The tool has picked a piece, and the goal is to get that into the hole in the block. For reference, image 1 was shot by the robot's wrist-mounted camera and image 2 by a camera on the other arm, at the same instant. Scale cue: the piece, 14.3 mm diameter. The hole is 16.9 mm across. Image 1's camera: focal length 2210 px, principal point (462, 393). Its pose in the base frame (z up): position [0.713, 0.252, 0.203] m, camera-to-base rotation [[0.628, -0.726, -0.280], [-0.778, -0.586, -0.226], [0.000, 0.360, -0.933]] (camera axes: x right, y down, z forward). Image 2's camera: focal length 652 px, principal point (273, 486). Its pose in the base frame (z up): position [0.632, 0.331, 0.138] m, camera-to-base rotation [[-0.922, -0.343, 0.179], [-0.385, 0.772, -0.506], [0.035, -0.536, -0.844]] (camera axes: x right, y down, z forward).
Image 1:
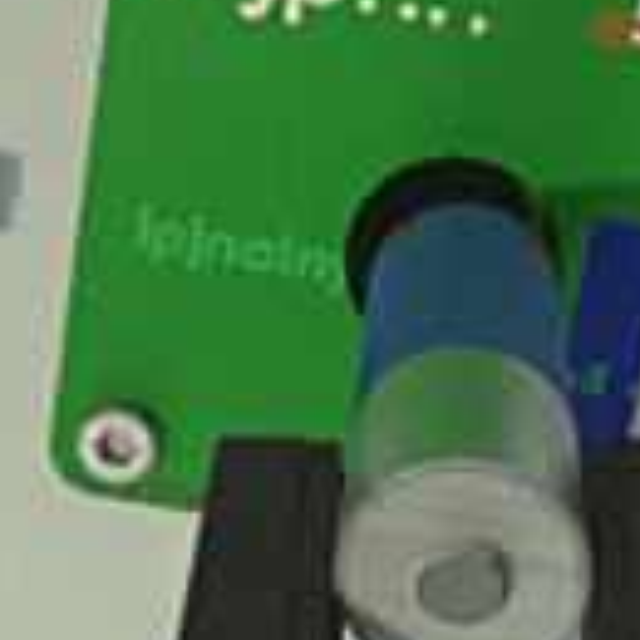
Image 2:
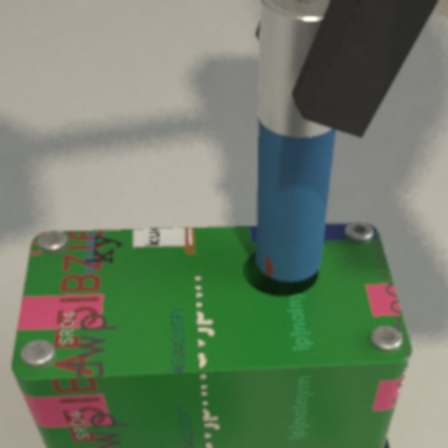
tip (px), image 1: (462, 292)
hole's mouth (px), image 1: (453, 262)
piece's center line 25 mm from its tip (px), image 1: (462, 413)
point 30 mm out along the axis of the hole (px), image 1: (451, 405)
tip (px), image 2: (288, 260)
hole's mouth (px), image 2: (281, 270)
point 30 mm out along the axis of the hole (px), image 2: (288, 137)
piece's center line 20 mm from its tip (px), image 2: (293, 175)
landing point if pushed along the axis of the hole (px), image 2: (287, 267)
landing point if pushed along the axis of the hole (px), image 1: (462, 285)

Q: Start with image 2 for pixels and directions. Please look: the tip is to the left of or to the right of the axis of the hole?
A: right

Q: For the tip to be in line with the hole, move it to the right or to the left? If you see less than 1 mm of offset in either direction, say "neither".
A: left

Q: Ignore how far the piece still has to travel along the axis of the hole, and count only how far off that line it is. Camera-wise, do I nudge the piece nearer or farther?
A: nearer

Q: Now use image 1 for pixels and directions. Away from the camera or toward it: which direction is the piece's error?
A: Away from the camera.

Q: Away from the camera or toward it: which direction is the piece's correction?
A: Toward the camera.
